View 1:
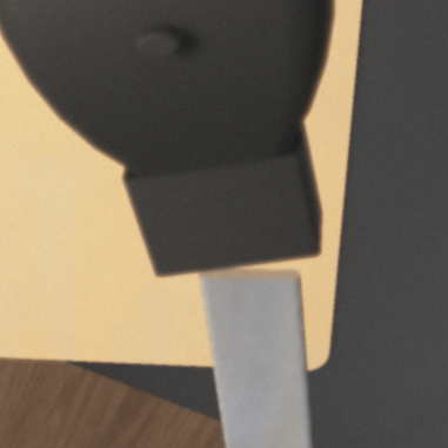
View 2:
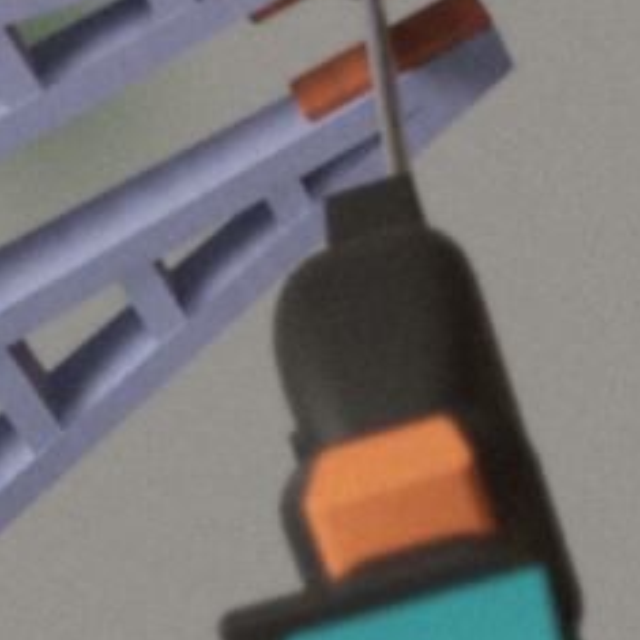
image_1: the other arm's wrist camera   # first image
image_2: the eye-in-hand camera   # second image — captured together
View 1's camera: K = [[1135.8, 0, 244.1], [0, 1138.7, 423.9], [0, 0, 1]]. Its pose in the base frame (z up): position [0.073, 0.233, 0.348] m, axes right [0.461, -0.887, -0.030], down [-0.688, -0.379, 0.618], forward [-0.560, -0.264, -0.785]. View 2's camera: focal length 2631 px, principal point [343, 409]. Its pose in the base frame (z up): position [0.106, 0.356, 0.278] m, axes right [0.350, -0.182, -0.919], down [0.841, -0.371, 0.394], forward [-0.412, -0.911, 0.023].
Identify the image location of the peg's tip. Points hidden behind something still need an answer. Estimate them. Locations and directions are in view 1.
[249, 273]

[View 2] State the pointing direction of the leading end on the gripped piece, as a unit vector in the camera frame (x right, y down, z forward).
[-0.04, -0.46, 0.89]

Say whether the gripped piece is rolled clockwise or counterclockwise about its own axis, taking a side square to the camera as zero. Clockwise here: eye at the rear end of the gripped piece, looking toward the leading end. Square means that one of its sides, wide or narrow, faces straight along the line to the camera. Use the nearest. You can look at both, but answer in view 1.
Clockwise

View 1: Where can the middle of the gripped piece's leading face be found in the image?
[240, 246]

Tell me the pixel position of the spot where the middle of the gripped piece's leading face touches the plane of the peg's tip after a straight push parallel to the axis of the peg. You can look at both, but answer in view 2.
[390, 240]

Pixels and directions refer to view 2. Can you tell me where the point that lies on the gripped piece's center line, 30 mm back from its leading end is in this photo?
[428, 519]

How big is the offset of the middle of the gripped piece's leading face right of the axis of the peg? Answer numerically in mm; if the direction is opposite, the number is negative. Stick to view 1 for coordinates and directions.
-0.4

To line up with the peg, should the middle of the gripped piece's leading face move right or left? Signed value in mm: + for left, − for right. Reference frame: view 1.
-0.4

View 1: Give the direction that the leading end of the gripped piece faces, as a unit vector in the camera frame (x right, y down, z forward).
[0.21, 0.69, 0.69]

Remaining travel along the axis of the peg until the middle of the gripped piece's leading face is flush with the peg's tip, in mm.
3.5 mm

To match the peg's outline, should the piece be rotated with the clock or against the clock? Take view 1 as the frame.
with

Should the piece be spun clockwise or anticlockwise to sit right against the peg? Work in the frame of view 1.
clockwise

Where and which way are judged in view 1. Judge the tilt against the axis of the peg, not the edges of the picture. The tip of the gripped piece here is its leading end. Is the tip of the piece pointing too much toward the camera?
Yes

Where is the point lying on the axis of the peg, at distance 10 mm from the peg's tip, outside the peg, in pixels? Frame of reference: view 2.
[426, 325]

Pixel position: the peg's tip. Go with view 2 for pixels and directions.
[411, 237]

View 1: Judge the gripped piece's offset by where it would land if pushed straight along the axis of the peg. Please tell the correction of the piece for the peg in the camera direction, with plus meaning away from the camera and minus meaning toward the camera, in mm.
+1.2 mm

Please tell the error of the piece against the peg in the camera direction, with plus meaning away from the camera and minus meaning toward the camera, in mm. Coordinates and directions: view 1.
-1.2 mm

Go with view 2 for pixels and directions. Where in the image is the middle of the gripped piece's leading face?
[395, 270]

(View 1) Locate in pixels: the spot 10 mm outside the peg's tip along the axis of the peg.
[236, 159]

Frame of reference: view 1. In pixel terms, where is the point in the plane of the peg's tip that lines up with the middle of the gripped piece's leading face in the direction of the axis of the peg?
[244, 284]
